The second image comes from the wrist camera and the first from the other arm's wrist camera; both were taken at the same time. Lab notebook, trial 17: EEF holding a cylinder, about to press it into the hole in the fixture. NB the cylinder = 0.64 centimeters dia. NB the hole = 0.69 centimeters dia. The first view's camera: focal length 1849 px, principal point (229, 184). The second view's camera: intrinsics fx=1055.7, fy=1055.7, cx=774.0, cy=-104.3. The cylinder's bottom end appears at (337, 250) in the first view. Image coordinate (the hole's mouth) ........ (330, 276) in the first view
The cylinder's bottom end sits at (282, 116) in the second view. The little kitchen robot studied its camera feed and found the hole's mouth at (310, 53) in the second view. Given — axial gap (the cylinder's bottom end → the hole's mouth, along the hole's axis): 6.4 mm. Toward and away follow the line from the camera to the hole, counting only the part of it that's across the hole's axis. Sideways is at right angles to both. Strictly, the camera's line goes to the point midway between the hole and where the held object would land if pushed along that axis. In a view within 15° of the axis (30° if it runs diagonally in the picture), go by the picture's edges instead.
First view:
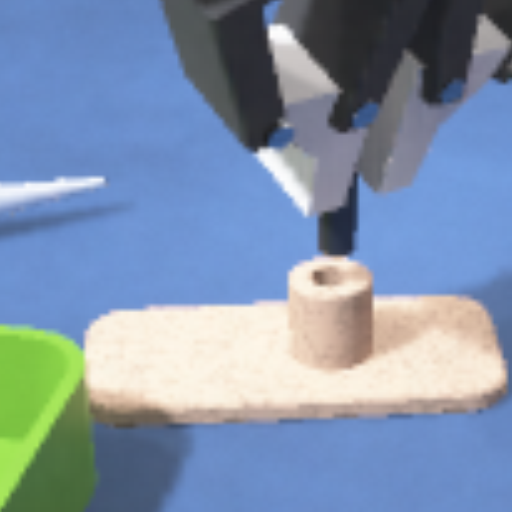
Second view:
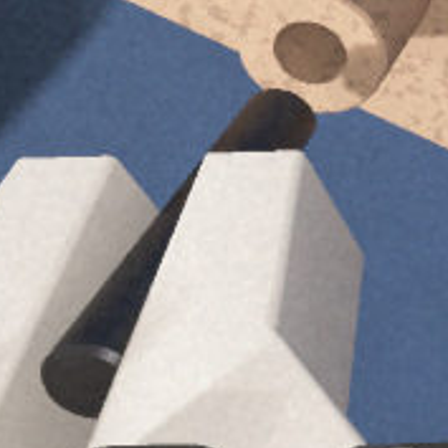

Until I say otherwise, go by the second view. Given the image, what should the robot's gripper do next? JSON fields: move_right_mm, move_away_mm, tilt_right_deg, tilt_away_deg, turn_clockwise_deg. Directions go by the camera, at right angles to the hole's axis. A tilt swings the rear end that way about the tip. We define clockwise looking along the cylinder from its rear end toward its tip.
{"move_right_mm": -1.4, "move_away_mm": -2.3, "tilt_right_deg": -1, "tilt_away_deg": 2, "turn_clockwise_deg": 0}
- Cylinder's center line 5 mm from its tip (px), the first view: (337, 222)
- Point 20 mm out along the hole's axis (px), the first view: (328, 169)
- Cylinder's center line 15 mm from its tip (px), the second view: (201, 228)
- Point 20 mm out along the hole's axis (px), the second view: (202, 190)
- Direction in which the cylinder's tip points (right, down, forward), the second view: [-0.02, -0.38, 0.92]
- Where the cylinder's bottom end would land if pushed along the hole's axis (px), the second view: (311, 77)
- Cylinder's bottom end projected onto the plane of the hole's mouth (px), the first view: (337, 283)
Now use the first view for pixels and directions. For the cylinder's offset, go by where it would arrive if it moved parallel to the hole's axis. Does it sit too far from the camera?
No.
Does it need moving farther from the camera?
Yes.
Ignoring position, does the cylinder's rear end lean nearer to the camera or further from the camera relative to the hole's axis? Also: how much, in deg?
Further, 1°
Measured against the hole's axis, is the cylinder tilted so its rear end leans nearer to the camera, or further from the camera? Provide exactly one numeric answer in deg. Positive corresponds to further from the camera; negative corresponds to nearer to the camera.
+1
